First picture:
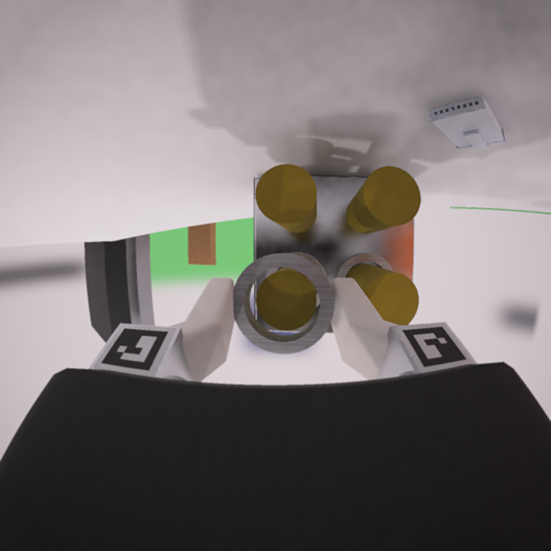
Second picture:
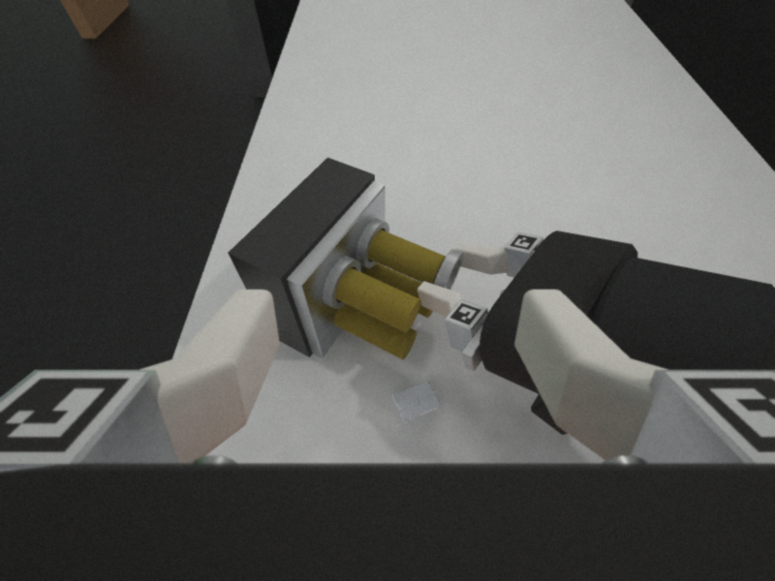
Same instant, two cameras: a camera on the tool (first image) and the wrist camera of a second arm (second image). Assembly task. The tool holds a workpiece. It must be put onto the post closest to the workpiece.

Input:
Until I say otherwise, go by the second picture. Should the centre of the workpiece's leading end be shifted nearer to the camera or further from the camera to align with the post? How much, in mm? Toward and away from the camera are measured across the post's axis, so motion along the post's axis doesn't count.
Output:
0.5 mm nearer
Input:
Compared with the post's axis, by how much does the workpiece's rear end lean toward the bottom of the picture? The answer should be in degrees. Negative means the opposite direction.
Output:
0
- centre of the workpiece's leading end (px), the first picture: (284, 301)
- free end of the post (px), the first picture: (285, 301)
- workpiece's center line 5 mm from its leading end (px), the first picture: (282, 304)
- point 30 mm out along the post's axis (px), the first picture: (270, 326)
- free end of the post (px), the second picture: (440, 272)
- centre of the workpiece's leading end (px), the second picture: (442, 273)
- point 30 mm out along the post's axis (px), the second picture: (483, 290)
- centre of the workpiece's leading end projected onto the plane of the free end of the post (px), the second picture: (440, 272)
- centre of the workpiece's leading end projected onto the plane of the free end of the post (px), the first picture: (284, 300)
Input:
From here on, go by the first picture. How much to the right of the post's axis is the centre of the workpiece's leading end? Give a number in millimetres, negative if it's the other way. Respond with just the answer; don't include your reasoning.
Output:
-0.3
